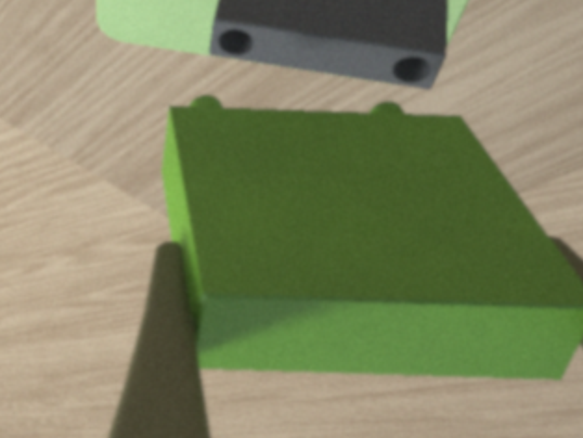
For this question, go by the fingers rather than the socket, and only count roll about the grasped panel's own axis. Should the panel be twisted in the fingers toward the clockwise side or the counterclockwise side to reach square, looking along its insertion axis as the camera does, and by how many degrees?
the counterclockwise side, 3 degrees
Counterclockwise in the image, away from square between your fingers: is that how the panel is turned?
No
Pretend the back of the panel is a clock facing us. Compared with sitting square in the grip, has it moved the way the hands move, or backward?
It has moved the way the hands move, 3°.
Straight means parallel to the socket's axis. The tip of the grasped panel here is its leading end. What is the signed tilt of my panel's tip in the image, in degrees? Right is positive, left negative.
-16°
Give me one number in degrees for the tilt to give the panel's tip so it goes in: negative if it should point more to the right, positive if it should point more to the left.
-16°
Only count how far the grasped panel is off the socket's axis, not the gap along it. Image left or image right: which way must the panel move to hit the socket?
Image right
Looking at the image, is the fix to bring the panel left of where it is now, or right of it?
The fix is to bring it right.
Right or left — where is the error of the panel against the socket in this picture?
Left
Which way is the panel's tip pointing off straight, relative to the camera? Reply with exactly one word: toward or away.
away
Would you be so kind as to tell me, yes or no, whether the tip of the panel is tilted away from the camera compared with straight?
Yes
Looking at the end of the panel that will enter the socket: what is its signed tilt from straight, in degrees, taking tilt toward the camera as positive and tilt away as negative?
-21°
